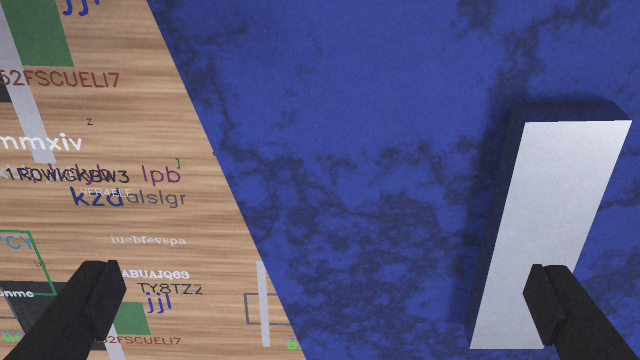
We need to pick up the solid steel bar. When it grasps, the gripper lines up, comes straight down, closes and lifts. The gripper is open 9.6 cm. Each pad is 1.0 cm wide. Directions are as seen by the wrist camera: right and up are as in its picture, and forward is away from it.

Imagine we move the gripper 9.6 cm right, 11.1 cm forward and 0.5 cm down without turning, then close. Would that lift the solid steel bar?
Yes.
